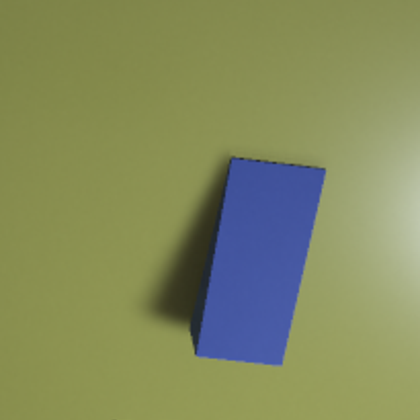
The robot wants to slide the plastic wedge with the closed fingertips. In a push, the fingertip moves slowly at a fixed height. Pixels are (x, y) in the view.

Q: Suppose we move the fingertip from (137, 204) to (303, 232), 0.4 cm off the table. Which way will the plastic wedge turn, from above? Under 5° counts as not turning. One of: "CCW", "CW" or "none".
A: CW

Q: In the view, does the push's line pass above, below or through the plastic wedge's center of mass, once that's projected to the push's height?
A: Above it

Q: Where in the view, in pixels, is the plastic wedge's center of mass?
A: (248, 285)
